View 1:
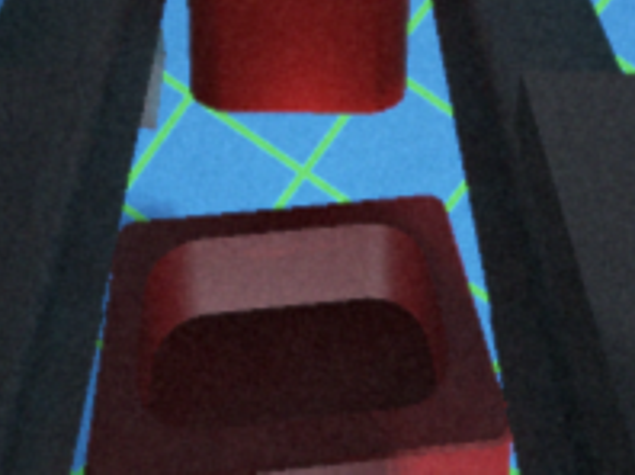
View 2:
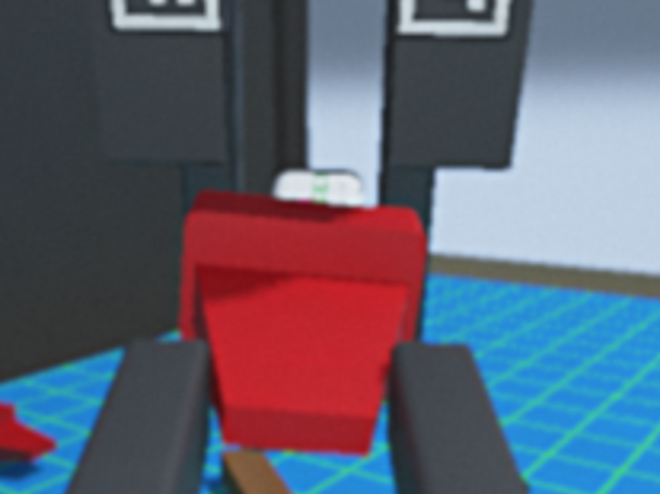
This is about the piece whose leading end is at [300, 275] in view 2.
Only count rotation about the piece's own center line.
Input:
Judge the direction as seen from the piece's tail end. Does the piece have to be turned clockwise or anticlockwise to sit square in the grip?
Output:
Anticlockwise

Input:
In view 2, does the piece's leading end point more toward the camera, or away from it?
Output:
Away

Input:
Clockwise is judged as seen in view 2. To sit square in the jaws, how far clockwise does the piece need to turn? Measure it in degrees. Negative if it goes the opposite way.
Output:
-5
